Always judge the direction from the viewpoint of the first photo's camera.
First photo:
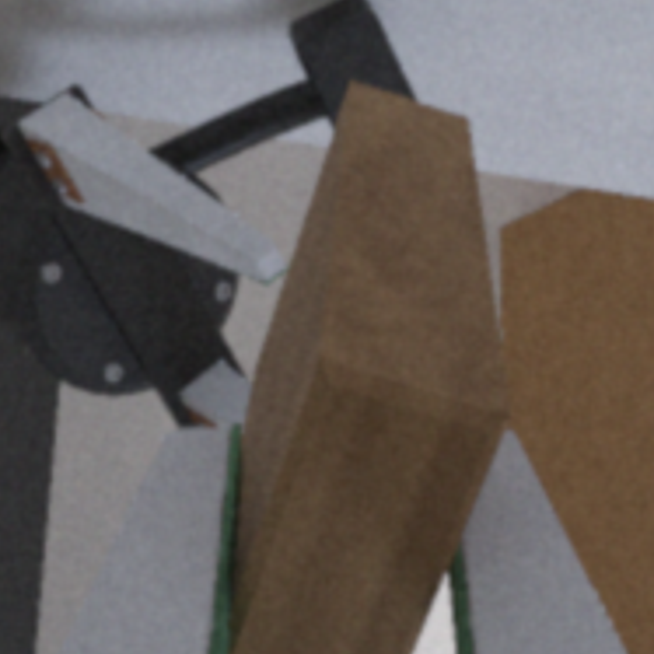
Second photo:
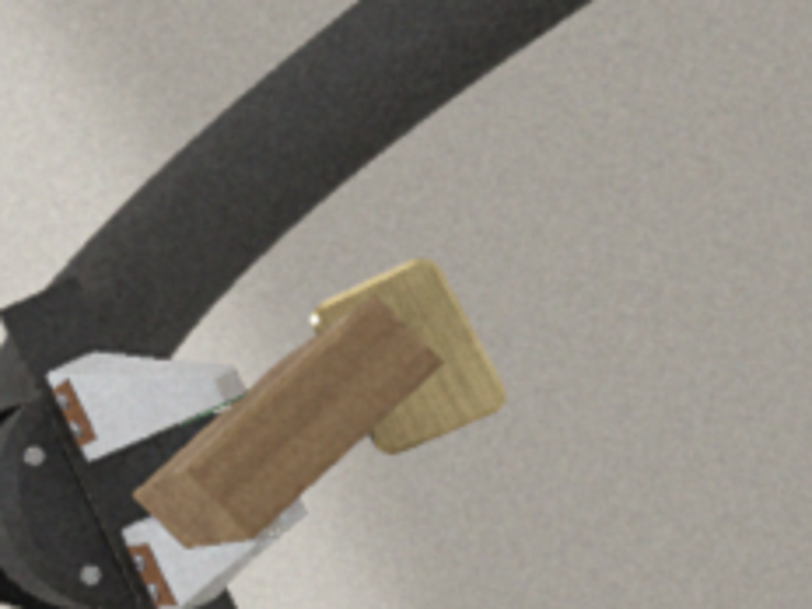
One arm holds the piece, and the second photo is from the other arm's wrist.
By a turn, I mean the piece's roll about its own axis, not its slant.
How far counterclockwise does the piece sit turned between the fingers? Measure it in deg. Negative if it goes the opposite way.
-18
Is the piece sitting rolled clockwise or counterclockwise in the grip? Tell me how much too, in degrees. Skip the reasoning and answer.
18° clockwise
